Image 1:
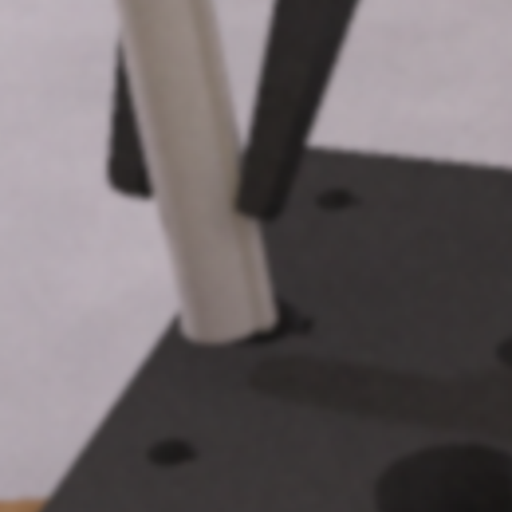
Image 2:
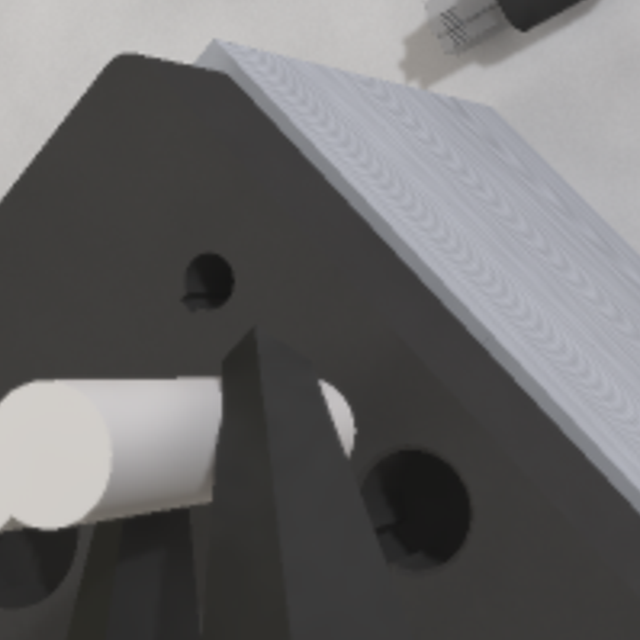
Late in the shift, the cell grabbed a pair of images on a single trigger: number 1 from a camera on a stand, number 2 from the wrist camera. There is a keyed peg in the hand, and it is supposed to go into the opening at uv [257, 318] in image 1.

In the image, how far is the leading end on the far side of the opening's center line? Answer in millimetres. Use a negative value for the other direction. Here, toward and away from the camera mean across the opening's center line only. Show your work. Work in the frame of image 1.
Image 1: leading end at (223, 321), opening at (257, 318)
Image 2: leading end at (303, 431), opening at (411, 510)
Let g be the gap along the axis, d the offset away from image 1's camera, and s the offset to the right in image 1
s ≈ -5.8 mm
In image 1 it looks 0.0 mm out along the axis: 0.85 g + 0.53 d = 0.0
In image 2 it looks 9.6 mm out along the axis: 0.4 g - 0.69 d + 0.6 s = 9.6
Solving: g = 8.7 mm, d = -13.9 mm
Final answer: -13.9
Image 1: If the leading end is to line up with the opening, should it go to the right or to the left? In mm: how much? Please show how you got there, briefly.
Leading end at (223, 321), opening at (257, 318)
Gap along the axis ≈ 8.7 mm
Pushed straight in, it lands at (228, 365)
Its miss has a component of 34.3 px to the left
Scale that way ≈ 5.96 px/mm
Offset = 34.3 / 5.96 = 5.8 mm
Final answer: Right, 5.8 mm
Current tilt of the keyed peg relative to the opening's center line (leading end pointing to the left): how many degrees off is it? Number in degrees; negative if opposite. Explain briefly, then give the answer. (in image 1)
Leading end at (223, 321)
50 mm back along its center line: (167, 49)
If it were straight, that would be at (192, 54)
The difference has a component of 24.6 px to the left
At about 6.41 px/mm, that's 24.6 / 6.41 = 3.8 mm
Its tail end leans asin(3.8 / 50) = 4° that way, so its leading end points to the right
Final answer: -4
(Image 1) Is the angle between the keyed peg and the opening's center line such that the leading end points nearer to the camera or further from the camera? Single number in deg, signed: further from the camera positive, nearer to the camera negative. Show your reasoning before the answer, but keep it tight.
Leading end at (223, 321)
50 mm back along its center line: (167, 49)
If it were straight, that would be at (192, 54)
The difference has a component of 8.9 px further from the camera
At about 2.94 px/mm, that's 8.9 / 2.94 = 3.0 mm
Its tail end leans asin(3.0 / 50) = 3° that way, so its leading end points nearer to the camera
Final answer: -3
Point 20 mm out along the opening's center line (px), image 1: (246, 218)
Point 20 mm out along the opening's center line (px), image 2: (343, 531)
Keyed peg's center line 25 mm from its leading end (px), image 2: (221, 438)
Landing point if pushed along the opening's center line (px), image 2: (333, 425)
